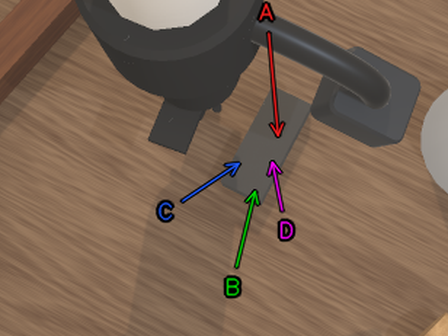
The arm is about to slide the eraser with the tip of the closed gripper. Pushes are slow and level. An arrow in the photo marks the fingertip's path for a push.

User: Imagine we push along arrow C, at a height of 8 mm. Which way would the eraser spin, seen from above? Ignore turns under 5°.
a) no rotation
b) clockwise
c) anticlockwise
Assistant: c
